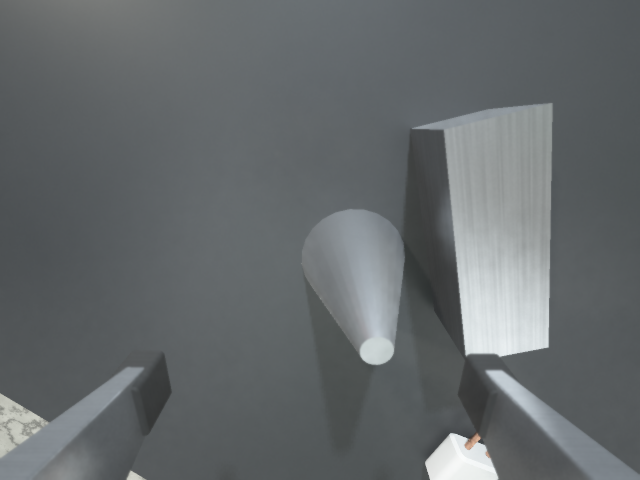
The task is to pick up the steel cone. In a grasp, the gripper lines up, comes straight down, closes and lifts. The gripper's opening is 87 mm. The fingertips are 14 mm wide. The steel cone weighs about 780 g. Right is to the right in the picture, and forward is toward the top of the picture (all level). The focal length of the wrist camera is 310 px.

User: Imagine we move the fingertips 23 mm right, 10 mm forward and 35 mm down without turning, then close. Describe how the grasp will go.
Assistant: It slips out as the fingers close.

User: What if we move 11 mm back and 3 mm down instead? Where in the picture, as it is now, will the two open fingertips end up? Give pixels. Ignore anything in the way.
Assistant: (179, 393) and (451, 396)

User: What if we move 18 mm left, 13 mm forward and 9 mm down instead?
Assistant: (117, 318) and (397, 320)

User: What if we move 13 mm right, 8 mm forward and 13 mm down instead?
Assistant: (221, 324) and (485, 326)

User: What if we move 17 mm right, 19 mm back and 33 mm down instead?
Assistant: (253, 350) and (461, 352)
